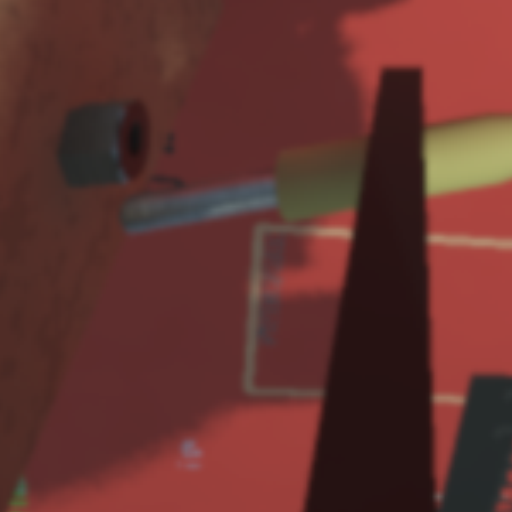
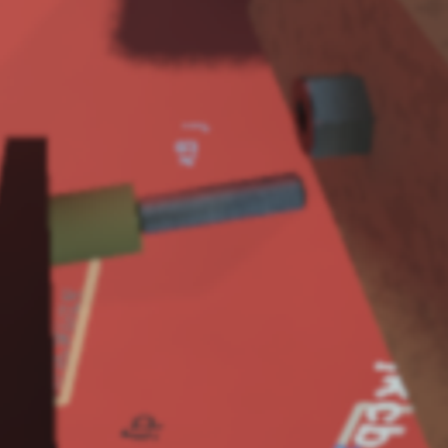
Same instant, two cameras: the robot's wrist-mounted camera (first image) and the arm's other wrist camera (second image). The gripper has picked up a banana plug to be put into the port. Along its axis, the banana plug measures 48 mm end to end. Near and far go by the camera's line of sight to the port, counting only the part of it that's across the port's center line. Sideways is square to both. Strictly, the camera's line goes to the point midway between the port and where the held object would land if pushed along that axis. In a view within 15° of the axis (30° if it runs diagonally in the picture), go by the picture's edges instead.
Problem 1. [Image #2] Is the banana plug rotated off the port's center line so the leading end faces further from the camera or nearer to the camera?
Nearer

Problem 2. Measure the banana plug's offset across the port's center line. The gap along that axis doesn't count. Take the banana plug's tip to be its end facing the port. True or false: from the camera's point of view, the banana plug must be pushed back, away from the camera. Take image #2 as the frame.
True
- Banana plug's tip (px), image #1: [126, 214]
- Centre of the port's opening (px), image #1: [134, 139]
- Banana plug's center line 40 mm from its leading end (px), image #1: [483, 149]
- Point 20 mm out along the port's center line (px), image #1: [296, 126]
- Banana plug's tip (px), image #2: [303, 189]
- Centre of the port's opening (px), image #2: [302, 116]
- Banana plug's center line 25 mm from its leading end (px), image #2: [73, 226]
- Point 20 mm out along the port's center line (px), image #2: [137, 128]
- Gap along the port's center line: 3.2 mm
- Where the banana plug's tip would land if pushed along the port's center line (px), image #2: [333, 187]
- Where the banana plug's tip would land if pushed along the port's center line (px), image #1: [97, 217]

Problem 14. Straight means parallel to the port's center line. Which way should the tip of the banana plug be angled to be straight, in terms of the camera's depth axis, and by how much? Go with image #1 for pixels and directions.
Toward the camera, 5°

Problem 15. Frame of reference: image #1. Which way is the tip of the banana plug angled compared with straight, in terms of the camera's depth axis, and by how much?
Away from the camera, 5°

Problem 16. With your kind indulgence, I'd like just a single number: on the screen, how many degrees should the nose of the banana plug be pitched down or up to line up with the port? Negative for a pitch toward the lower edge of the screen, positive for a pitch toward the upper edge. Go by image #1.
+5°

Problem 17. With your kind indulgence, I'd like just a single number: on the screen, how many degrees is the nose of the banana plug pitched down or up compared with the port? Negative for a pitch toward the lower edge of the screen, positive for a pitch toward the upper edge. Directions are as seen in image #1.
-5°
